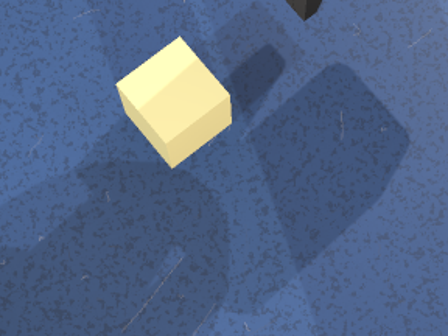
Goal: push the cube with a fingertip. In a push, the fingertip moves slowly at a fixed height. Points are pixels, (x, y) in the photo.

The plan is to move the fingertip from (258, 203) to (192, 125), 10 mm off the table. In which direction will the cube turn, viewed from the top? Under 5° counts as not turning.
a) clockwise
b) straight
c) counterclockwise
b
